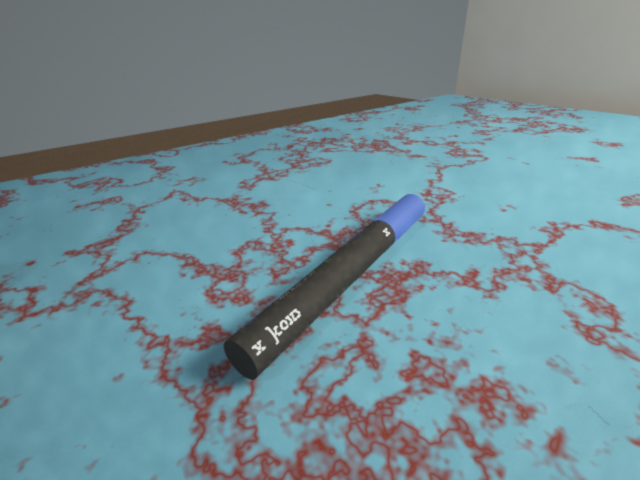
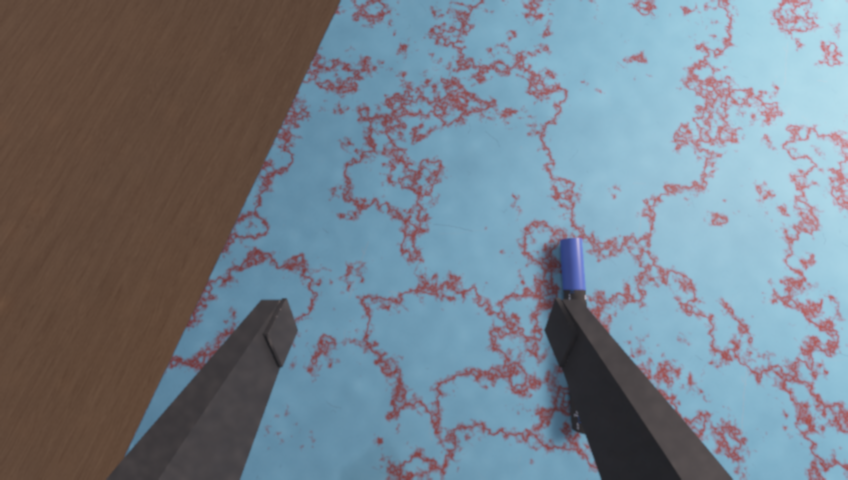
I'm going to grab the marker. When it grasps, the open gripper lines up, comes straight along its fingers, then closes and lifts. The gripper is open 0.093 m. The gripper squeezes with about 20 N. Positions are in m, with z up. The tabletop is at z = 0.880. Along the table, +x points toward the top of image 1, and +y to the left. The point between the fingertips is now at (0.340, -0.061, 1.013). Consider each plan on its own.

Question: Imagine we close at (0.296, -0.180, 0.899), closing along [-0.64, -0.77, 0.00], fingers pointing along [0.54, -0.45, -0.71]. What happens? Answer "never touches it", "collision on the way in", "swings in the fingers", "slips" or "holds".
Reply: slips

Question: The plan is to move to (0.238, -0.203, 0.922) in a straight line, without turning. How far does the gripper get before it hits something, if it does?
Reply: All the way

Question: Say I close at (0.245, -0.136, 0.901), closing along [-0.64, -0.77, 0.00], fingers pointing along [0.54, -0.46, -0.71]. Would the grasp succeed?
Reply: No.

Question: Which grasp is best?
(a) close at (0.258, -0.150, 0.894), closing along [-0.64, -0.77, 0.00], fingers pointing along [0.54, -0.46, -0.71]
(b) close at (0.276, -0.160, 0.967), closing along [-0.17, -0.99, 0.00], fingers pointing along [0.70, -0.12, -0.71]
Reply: (a)

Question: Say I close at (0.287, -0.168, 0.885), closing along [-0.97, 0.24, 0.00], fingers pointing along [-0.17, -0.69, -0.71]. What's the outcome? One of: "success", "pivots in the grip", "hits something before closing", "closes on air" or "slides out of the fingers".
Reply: hits something before closing

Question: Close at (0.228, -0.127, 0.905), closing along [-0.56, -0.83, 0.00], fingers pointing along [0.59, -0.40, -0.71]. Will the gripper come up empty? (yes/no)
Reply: yes

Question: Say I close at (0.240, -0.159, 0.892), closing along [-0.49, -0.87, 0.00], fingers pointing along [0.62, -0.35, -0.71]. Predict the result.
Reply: It's held firmly, and lifts cleanly.

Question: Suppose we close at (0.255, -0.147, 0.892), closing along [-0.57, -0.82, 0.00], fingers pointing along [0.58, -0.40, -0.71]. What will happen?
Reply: It's held firmly, and lifts cleanly.

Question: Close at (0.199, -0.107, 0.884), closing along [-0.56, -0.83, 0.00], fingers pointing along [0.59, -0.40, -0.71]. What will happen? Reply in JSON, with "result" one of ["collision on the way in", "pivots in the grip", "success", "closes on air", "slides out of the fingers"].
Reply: {"result": "collision on the way in"}
